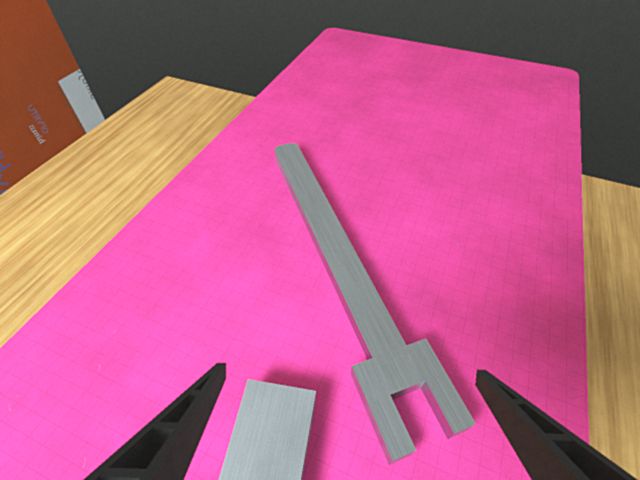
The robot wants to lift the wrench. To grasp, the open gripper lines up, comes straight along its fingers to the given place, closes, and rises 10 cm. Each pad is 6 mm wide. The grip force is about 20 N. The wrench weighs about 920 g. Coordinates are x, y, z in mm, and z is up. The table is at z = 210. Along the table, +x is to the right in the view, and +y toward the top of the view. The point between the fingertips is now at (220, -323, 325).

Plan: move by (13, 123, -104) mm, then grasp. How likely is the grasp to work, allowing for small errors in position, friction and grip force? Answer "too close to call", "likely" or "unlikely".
unlikely

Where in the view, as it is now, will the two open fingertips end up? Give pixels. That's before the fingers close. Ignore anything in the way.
(292, 263) and (407, 266)
